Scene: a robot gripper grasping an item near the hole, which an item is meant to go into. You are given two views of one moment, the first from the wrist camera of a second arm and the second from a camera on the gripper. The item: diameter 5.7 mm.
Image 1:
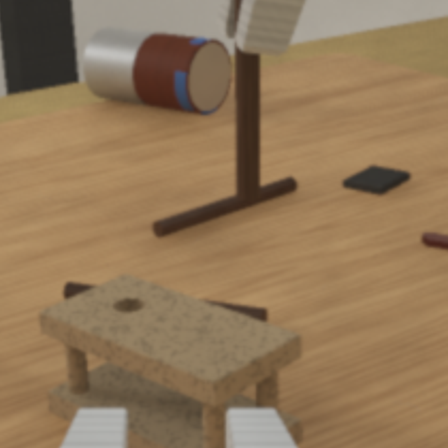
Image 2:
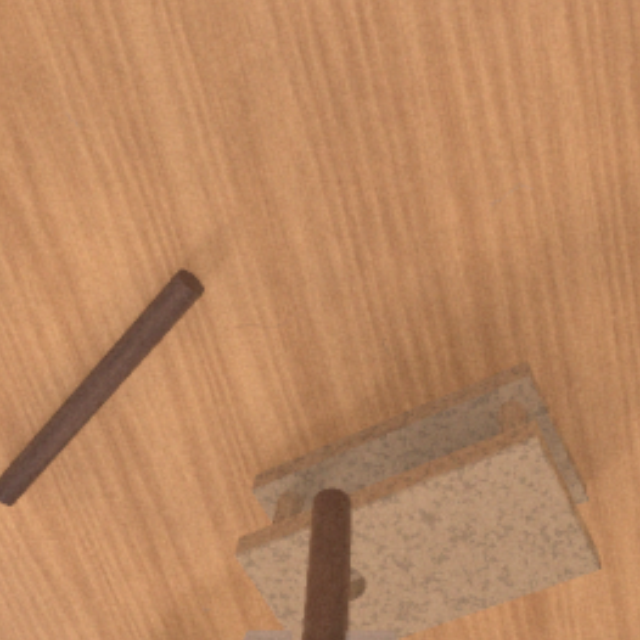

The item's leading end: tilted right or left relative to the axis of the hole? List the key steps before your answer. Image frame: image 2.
Leading end at (332, 505)
20 mm back along its center line: (327, 589)
If it were straight, that would be at (319, 589)
The difference has a component of 8.4 px right
At about 7.74 px/mm, that's 8.4 / 7.74 = 1.1 mm
Its rear end leans asin(1.1 / 20) = 3° that way, so its leading end points left
So: Left
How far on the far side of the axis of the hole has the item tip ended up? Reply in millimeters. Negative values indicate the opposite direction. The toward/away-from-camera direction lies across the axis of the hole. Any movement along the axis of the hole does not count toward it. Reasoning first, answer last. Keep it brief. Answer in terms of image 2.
Image 2: leading end at (332, 505), hole at (343, 583)
Image 1: leading end at (248, 196), hole at (129, 305)
Let g be the gap along the axis, d the offset away from image 2's camera, and s the offset to the right in image 2
s ≈ -3.5 mm
In image 2 it looks -11.0 mm out along the axis: 0.6 g + 0.8 d + 0.01 s = -11.0
In image 1 it looks 23.3 mm out along the axis: 0.91 g - 0.06 d - 0.41 s = 23.3
Solving: g = 22.0 mm, d = -30.2 mm
So: -30.2
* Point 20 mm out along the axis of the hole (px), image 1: (123, 225)
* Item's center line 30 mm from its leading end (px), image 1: (247, 70)
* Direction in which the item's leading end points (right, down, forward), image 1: [0.04, 0.89, 0.46]
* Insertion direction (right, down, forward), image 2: [0.11, -0.56, 0.82]
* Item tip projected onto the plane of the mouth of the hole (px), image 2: (343, 429)
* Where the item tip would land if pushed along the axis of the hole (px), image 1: (250, 282)
